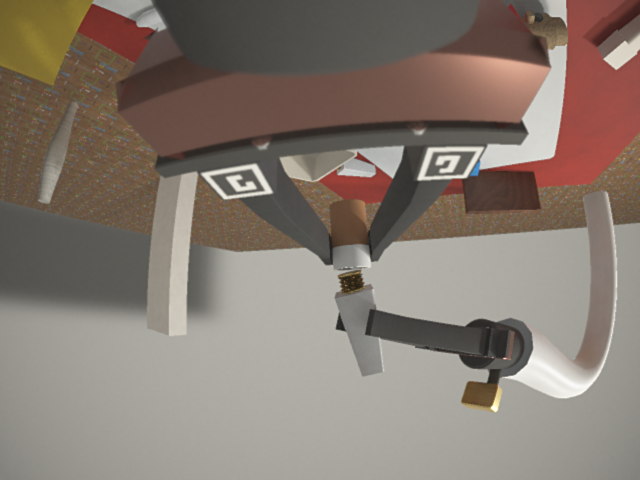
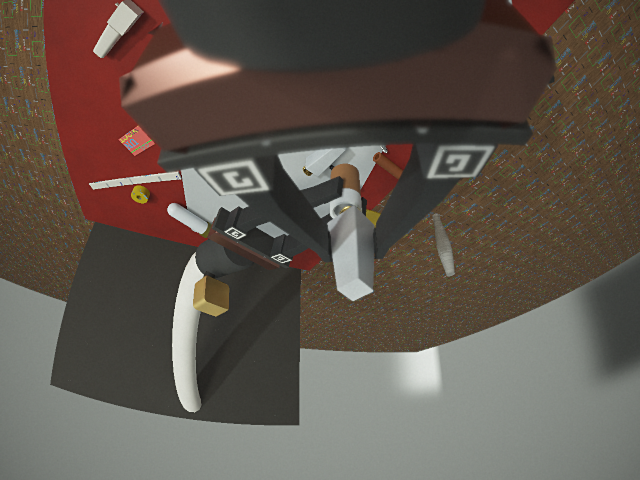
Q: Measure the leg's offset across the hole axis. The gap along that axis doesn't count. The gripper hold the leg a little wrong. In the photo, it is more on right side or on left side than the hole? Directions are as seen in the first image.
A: Left side

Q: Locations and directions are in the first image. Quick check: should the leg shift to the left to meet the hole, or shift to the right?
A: It should shift to the right.

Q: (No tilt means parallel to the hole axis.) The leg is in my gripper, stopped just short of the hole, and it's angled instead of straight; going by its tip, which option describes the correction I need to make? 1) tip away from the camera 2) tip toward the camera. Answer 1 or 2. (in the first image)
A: 1

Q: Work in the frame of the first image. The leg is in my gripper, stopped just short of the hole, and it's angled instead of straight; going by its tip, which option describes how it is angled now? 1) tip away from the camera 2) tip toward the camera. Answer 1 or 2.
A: 2

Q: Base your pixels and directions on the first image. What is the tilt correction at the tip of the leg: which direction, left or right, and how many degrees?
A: Right, 9°

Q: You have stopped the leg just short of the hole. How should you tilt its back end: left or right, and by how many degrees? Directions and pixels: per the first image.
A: Left, 9°

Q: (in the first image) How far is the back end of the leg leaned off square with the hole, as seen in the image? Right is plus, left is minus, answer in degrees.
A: 9°

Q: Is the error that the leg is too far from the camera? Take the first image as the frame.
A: Yes

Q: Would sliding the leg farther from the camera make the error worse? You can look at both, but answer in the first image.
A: Yes
